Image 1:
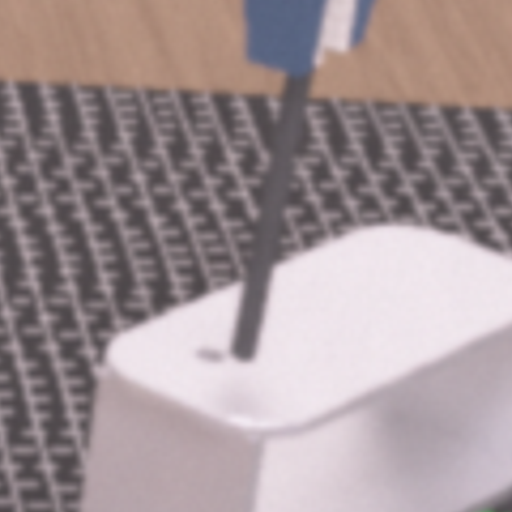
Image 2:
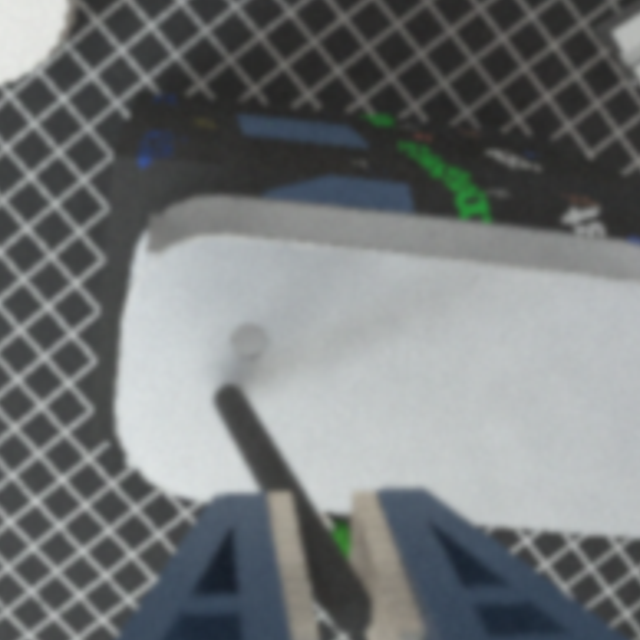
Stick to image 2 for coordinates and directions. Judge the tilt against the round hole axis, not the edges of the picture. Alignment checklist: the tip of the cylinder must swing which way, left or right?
right
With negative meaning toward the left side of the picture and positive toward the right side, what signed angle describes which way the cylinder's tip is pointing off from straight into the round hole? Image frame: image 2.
-8°
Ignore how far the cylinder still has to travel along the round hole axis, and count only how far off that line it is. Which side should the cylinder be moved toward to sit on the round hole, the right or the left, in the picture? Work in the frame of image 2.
right
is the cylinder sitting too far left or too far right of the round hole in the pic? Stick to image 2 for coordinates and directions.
too far left
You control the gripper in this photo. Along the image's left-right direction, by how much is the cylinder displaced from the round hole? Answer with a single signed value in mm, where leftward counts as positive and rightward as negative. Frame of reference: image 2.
+3.5 mm
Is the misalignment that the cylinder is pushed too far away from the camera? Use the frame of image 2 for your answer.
Yes
